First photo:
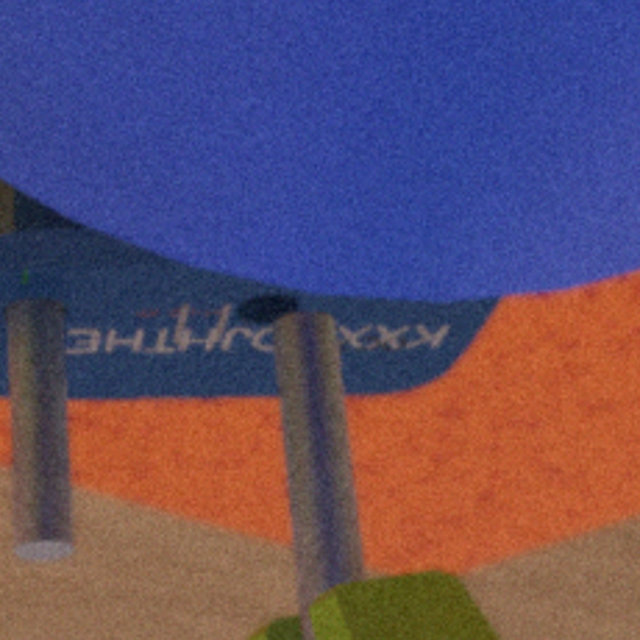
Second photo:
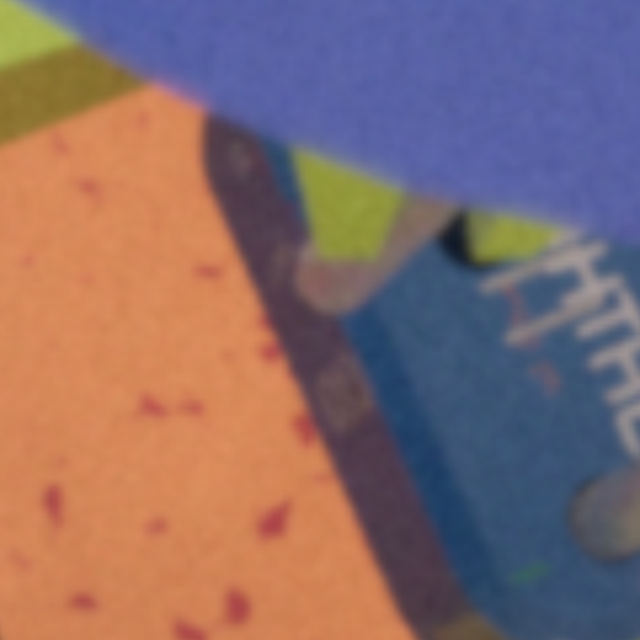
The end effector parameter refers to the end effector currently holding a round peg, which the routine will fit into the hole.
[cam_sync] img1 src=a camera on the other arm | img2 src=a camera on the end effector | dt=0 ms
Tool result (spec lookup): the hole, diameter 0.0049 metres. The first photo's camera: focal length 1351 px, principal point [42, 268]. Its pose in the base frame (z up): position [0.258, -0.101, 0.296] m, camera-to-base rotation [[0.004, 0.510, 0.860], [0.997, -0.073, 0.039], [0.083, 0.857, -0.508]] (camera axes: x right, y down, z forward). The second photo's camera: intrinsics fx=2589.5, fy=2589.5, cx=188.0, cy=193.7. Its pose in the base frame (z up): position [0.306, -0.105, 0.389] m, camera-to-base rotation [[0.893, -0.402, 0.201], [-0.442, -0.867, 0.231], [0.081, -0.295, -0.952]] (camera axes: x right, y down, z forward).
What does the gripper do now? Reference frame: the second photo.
Move the round peg 9.6 mm right and 4.5 mm up in the image. Then slide it straight in.
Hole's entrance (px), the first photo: [268, 310]
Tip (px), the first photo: [303, 325]
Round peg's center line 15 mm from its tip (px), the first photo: [326, 535]
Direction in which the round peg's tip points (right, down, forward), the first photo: [0.00, -0.87, 0.49]
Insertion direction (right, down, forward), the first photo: [-0.04, -0.86, 0.51]
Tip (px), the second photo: [333, 274]
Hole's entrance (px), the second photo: [476, 229]
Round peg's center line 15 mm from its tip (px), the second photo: [391, 213]
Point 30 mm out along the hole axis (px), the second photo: [608, 75]
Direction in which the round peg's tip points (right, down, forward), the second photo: [-0.14, 0.23, 0.96]
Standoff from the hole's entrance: 7.0 mm
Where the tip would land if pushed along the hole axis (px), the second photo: [314, 302]
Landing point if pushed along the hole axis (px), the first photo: [290, 239]
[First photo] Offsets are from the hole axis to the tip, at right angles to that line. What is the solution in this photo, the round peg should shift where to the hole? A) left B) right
A
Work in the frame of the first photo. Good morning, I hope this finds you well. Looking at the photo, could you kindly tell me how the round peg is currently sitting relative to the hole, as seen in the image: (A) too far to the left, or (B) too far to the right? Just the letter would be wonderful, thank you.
B
